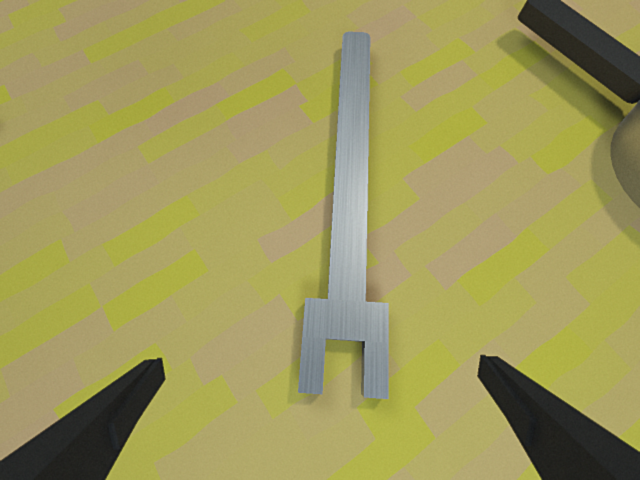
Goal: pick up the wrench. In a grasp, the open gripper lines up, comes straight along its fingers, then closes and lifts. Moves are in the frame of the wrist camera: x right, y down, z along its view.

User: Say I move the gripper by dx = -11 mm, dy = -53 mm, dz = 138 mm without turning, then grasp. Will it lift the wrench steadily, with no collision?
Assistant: No

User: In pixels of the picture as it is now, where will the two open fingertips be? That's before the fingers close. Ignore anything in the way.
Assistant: [246, 209] and [361, 208]

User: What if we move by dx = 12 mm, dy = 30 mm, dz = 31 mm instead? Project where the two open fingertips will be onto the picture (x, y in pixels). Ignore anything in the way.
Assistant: [243, 419] and [468, 417]

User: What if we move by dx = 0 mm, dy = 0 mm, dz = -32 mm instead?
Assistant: [61, 453] and [583, 448]

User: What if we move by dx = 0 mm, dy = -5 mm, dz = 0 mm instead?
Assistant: [164, 346] and [478, 343]

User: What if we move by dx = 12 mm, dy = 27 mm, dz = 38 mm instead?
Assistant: [247, 399] and [459, 397]

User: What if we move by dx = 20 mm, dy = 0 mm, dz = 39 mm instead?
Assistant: [269, 326] and [480, 324]

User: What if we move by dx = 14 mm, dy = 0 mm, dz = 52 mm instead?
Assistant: [259, 317] and [449, 315]

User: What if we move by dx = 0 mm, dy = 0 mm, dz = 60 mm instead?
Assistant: [231, 313] and [410, 311]
